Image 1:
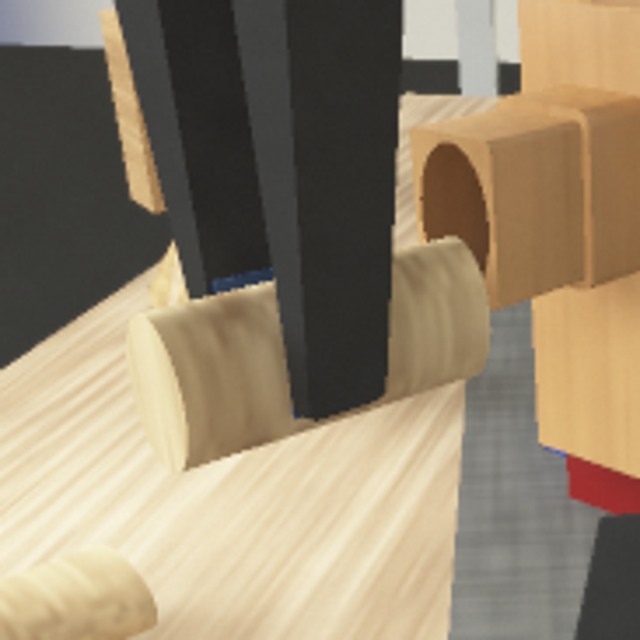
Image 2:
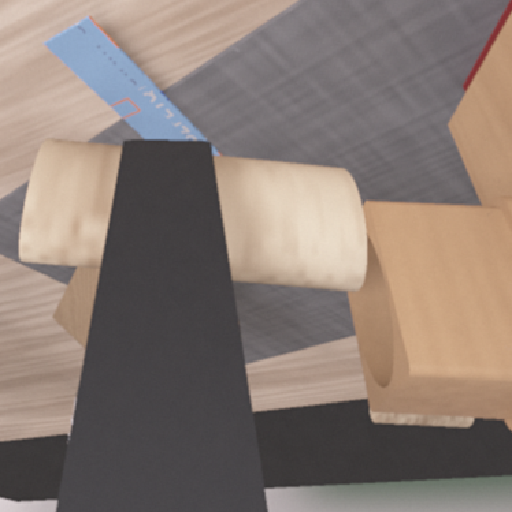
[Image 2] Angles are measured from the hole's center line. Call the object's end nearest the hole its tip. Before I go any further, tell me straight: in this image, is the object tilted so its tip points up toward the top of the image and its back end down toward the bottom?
No
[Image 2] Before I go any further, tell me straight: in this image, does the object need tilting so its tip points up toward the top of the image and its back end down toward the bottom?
Yes
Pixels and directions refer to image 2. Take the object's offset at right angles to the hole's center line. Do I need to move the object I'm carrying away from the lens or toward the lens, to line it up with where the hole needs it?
I need to move it toward the lens.
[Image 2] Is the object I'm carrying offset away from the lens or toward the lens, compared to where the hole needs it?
It's offset away from the lens.
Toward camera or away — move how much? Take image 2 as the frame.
9.0 mm toward the camera.
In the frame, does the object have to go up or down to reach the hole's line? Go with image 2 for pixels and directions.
It has to go down in the frame.
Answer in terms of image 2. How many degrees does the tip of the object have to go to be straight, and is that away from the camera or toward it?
4.4°, toward the camera
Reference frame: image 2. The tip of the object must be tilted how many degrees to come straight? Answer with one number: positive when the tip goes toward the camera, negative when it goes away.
+4.4°
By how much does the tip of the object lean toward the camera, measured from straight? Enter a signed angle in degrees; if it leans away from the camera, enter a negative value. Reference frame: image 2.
-4.4°
